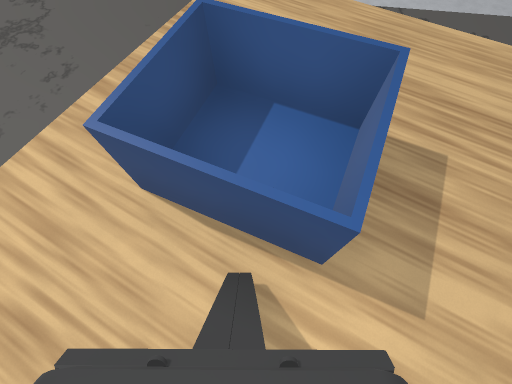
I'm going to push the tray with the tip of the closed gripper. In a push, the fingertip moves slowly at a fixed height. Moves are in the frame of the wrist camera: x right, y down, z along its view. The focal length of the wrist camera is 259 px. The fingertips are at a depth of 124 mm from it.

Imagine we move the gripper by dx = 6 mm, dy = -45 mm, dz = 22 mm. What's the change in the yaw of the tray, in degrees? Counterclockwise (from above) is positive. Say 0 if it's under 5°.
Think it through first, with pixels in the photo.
The push goes from [239, 275] to [252, 182].
In the photo, it goes mostly up.
The center of mass is at [259, 134]. Projected to the push's height, it's at [259, 149].
The push's line passes through the center of mass.
Pushing up, through the center of mass, slides it with almost no turn.
Answer: 0

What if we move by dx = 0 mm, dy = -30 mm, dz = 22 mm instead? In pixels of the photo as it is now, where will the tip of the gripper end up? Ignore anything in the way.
[242, 210]

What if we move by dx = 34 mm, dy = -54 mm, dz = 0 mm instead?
[311, 162]

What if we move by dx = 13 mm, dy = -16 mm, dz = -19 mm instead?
[270, 251]
